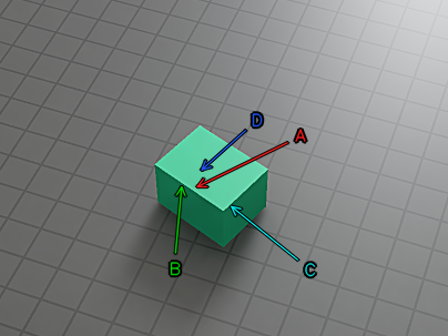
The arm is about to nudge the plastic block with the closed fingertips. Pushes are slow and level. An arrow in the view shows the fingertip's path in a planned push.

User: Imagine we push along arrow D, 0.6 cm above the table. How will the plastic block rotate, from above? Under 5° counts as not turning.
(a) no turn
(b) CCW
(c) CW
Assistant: b
